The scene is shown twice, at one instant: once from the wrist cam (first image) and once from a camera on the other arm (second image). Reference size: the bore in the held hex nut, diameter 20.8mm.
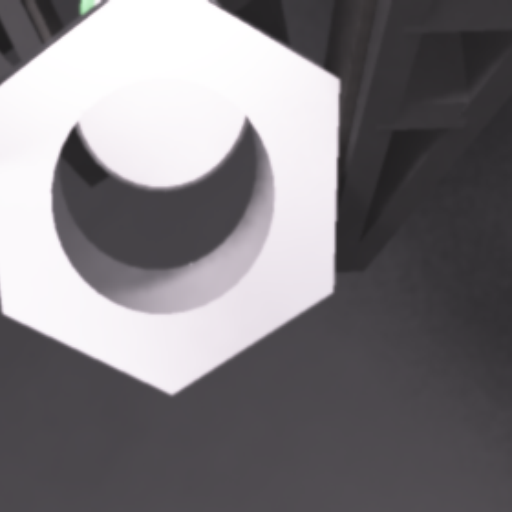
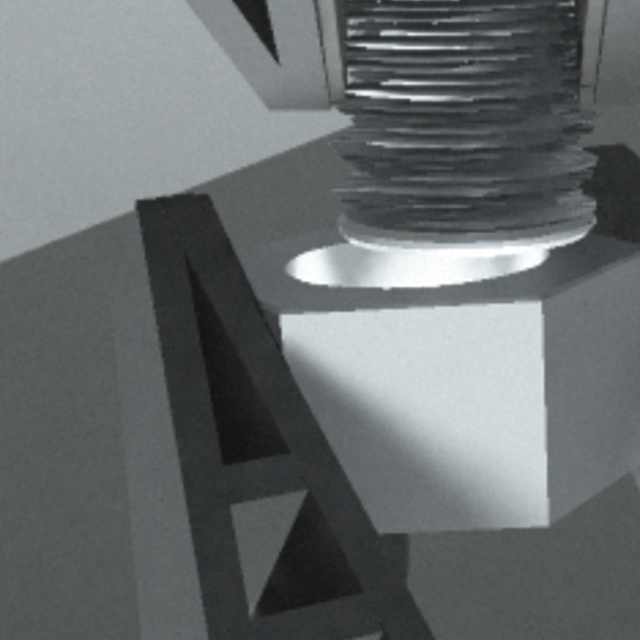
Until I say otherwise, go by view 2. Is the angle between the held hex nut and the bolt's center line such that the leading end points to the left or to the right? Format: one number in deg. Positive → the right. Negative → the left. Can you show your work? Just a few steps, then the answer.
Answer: Leading end at (417, 258)
10 mm back along its center line: (424, 383)
If it were straight, that would be at (420, 383)
The difference has a component of 4.0 px to the right
At about 12.3 px/mm, that's 4.0 / 12.3 = 0.3 mm
Its back end leans asin(0.3 / 10) = 2° that way, so its leading end points to the left
=> -2
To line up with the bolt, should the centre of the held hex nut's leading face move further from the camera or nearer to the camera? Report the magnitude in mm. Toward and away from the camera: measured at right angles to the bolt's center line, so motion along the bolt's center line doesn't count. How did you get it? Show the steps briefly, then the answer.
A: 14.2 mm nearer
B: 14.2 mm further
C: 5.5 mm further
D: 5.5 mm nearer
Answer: Leading end at (417, 258), bolt at (466, 231)
Gap along the axis ≈ 3.0 mm
Pushed straight on, it lands at (416, 219)
Its miss has a component of 13.4 px further from the camera
Scale that way ≈ 2.45 px/mm
Offset = 13.4 / 2.45 = 5.5 mm
=> D
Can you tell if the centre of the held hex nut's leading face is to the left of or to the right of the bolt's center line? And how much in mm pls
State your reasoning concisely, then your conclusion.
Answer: Leading end at (417, 258), bolt at (466, 231)
Gap along the axis ≈ 3.0 mm
Pushed straight on, it lands at (416, 219)
Its miss has a component of 49.9 px to the left
Scale that way ≈ 13.06 px/mm
Offset = 49.9 / 13.06 = 3.8 mm
=> left, 3.8 mm
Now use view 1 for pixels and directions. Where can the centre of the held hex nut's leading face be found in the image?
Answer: (157, 168)
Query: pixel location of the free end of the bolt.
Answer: (161, 94)
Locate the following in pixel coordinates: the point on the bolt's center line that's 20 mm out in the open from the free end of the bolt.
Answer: (162, 128)
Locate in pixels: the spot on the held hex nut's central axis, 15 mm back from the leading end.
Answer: (162, 197)
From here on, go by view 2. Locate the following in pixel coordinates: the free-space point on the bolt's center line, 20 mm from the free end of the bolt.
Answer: (470, 485)
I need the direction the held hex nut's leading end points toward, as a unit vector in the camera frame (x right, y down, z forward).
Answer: [-0.06, -0.90, -0.43]
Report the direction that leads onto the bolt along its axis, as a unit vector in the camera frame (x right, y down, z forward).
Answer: [-0.02, -0.90, -0.44]
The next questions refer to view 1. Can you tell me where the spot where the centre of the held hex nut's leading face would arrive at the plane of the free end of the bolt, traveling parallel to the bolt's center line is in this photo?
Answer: (157, 163)
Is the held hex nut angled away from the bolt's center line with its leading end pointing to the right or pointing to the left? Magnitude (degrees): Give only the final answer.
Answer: left, 1°
